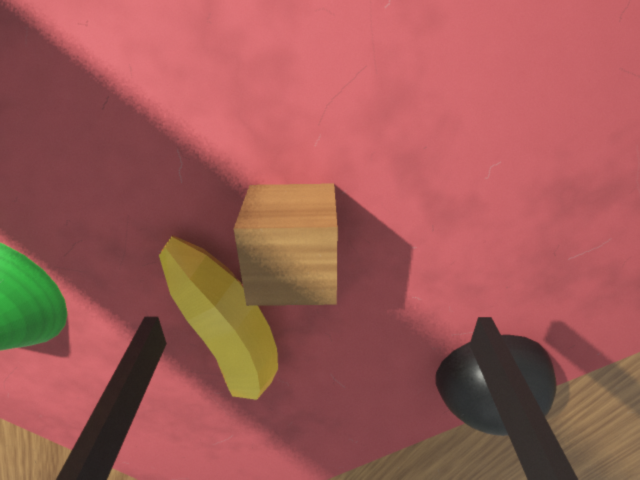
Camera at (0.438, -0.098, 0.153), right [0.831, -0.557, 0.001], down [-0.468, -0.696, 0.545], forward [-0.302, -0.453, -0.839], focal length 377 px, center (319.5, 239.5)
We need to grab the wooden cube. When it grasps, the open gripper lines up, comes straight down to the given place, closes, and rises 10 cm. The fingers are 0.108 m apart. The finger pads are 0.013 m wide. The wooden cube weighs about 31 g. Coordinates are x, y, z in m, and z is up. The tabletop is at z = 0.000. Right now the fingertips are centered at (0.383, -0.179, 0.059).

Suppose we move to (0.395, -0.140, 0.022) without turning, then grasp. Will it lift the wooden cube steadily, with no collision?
No
